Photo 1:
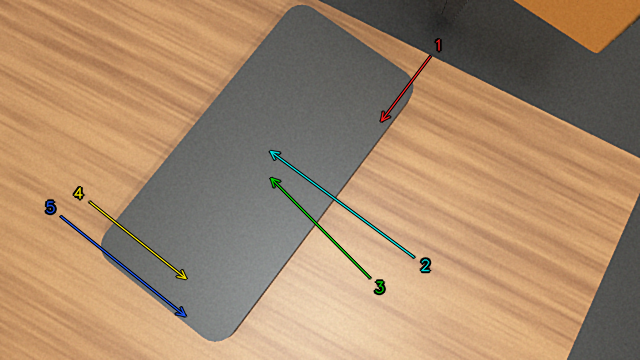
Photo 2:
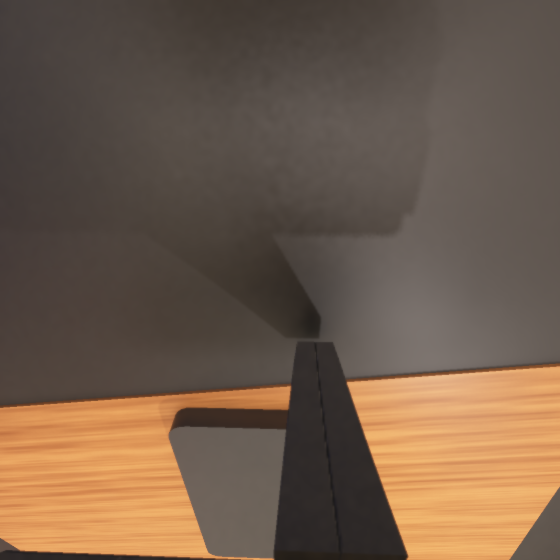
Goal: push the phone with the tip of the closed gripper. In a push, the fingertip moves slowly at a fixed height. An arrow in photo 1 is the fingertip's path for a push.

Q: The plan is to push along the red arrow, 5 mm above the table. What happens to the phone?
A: It slides, and turns clockwise by about 5° (seen from above).
